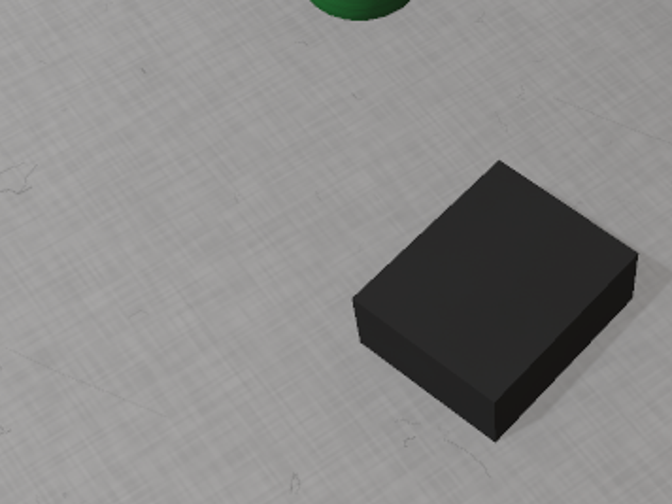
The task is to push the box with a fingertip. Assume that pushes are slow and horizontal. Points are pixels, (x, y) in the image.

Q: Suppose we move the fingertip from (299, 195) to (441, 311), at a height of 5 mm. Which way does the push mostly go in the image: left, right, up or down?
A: right

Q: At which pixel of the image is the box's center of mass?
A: (497, 298)

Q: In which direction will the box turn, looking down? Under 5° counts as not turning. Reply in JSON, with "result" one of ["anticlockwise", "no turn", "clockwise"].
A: {"result": "anticlockwise"}
